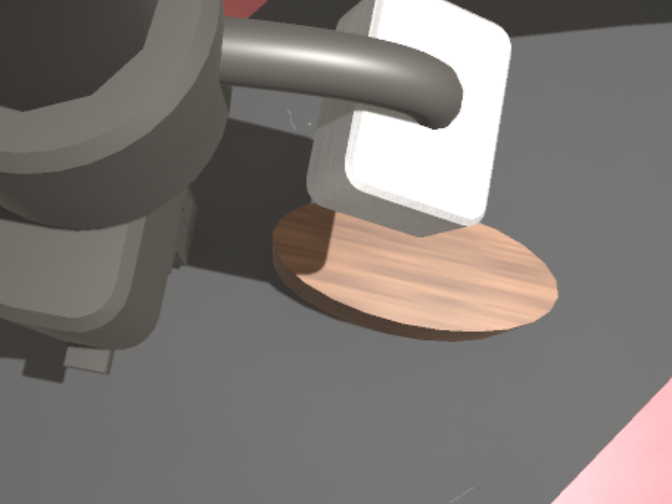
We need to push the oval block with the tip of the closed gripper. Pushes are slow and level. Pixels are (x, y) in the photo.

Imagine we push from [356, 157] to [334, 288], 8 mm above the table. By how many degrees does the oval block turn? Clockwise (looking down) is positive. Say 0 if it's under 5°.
-45
